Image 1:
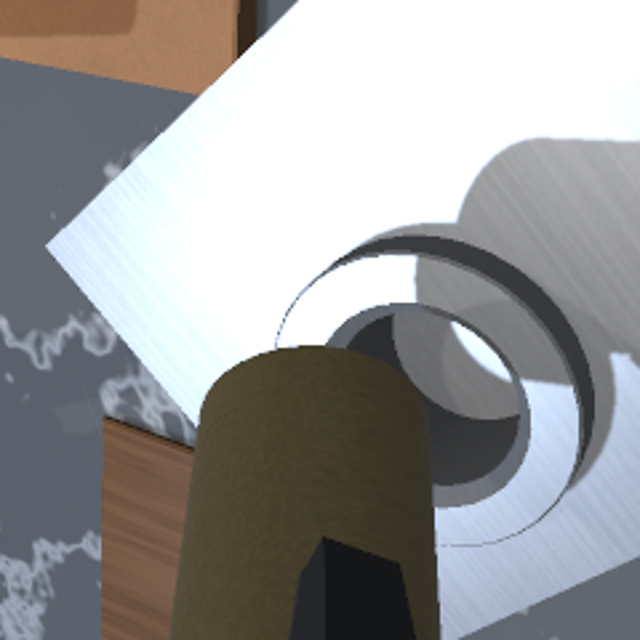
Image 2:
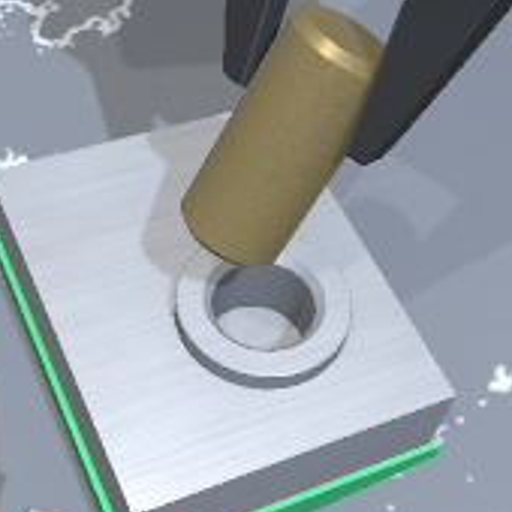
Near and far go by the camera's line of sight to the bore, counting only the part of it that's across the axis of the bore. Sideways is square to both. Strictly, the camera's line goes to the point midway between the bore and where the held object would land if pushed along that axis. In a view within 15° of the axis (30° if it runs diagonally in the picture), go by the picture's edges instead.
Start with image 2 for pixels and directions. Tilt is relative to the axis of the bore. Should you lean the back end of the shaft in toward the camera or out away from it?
toward
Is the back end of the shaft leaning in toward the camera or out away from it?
away
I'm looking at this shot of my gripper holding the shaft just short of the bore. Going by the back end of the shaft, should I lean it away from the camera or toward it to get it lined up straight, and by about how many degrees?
Toward the camera, 21°
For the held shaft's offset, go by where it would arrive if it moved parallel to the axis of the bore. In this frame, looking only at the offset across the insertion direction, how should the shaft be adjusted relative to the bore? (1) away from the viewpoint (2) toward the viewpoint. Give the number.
1
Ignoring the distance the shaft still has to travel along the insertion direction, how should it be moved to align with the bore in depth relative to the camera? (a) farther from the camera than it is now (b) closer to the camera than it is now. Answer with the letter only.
a
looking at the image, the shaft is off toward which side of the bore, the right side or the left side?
the left side
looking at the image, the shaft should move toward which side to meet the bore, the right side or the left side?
the right side
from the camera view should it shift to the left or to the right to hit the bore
to the right
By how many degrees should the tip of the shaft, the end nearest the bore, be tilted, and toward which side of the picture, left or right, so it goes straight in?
20° to the right
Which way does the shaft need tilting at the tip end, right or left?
Right
